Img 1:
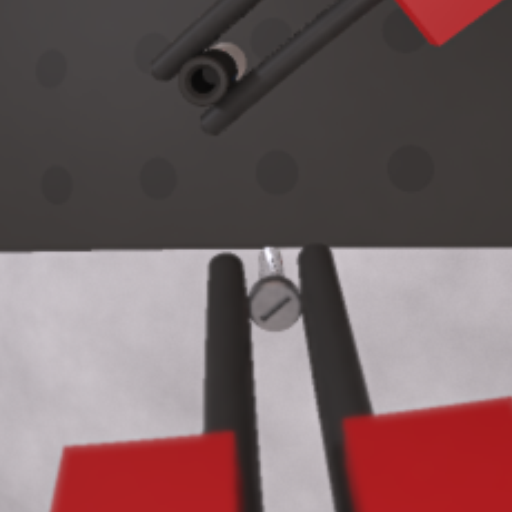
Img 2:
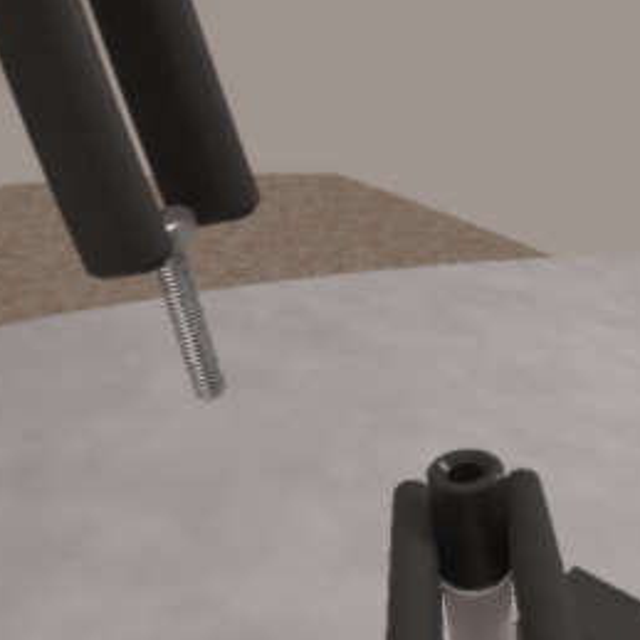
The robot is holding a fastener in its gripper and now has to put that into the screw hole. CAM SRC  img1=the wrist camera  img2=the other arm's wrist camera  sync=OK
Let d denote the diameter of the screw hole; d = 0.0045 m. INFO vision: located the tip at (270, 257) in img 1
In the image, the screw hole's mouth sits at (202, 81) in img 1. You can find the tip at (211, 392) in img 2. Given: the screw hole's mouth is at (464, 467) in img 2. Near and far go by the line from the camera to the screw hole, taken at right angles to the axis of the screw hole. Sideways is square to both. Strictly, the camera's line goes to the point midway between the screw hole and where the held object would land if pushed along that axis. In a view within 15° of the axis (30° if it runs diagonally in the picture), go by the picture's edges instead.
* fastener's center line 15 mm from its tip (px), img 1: (273, 288)
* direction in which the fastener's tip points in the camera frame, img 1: [-0.13, -0.35, 0.93]
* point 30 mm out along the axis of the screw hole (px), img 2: (439, 206)
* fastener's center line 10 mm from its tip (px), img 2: (188, 321)
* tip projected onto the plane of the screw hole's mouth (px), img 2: (227, 449)
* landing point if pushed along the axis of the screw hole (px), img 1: (273, 240)

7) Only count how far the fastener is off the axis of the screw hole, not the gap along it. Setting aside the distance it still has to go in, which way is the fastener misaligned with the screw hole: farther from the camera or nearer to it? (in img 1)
Farther

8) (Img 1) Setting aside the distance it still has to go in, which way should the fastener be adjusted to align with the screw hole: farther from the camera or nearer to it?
Nearer

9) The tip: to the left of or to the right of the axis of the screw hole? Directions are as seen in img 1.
right

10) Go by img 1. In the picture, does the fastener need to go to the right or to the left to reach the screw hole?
It needs to go to the left.

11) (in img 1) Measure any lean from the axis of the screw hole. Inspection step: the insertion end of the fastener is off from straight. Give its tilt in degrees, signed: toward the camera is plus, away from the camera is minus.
-5°

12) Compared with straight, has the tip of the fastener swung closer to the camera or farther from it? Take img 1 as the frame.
farther
